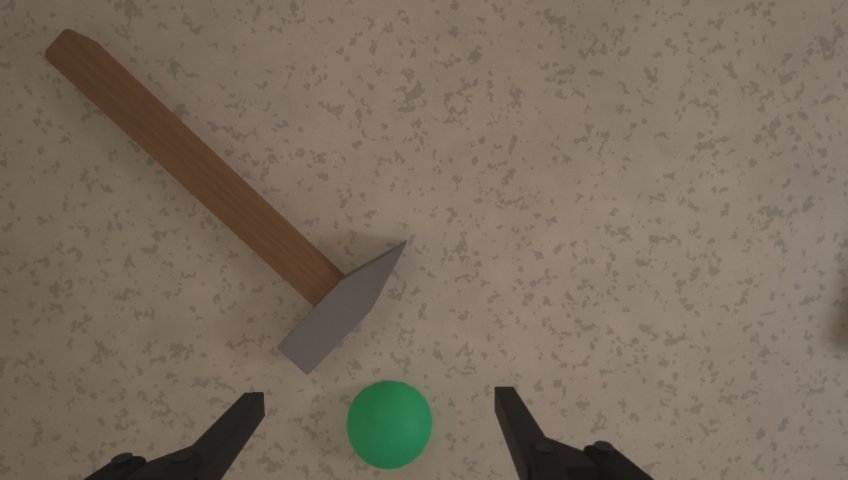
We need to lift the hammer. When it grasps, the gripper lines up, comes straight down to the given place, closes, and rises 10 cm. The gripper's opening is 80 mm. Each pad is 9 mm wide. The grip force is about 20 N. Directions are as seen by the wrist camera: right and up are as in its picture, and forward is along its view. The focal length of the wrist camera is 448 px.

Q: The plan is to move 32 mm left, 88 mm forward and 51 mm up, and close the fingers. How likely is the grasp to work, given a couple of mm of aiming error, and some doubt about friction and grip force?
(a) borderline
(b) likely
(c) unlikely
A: c

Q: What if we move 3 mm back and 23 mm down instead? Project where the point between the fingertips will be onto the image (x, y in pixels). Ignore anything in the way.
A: (378, 473)

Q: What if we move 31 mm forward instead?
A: (387, 374)
